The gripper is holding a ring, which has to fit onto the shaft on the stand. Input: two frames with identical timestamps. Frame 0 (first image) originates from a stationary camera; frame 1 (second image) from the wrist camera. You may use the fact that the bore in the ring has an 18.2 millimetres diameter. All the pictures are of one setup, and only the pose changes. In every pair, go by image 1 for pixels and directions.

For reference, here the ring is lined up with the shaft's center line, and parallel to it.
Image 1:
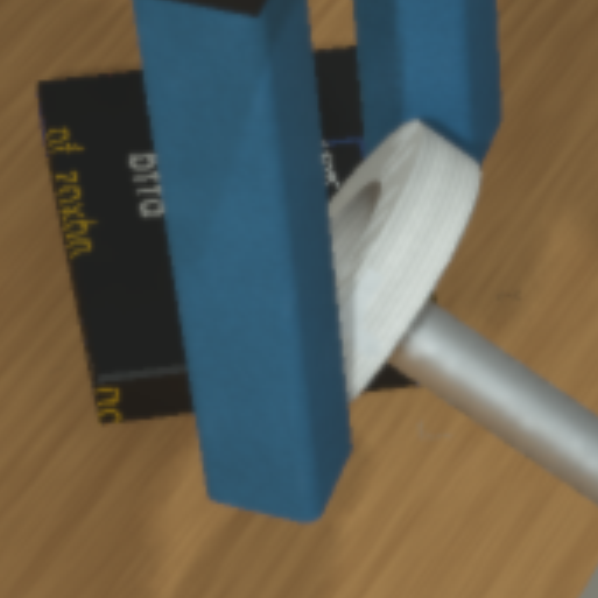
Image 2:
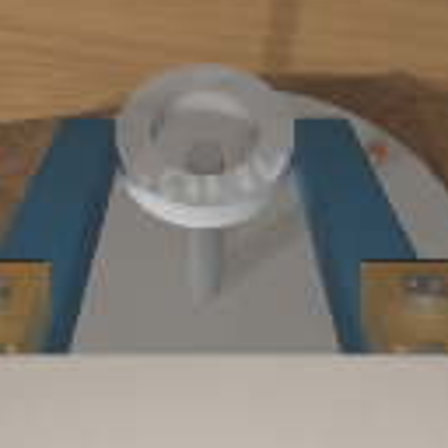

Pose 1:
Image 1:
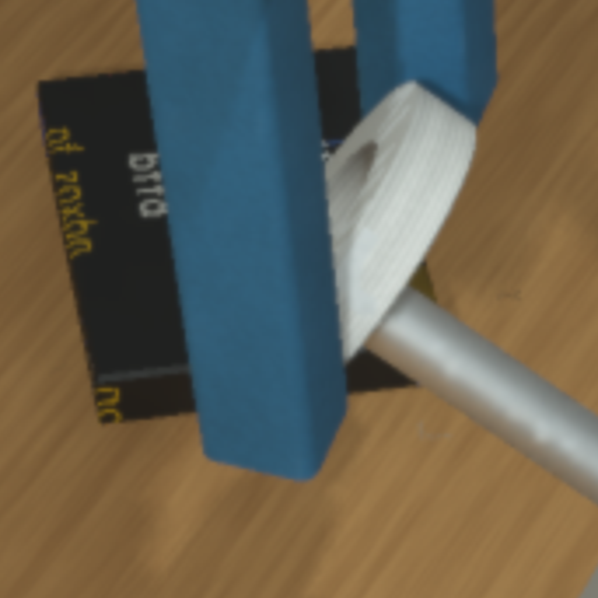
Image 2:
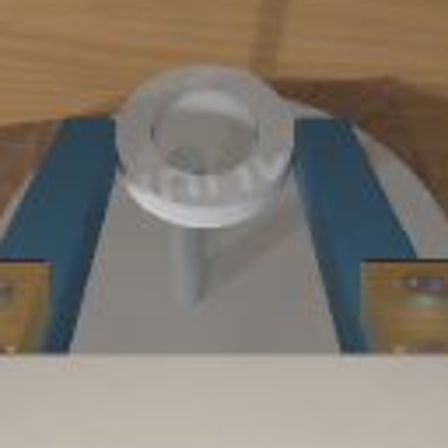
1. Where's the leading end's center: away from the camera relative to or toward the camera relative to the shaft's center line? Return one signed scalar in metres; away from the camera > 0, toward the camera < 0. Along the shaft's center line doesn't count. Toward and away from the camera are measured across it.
0.0019
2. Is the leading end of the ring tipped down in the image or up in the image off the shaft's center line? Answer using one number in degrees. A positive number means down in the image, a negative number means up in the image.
0
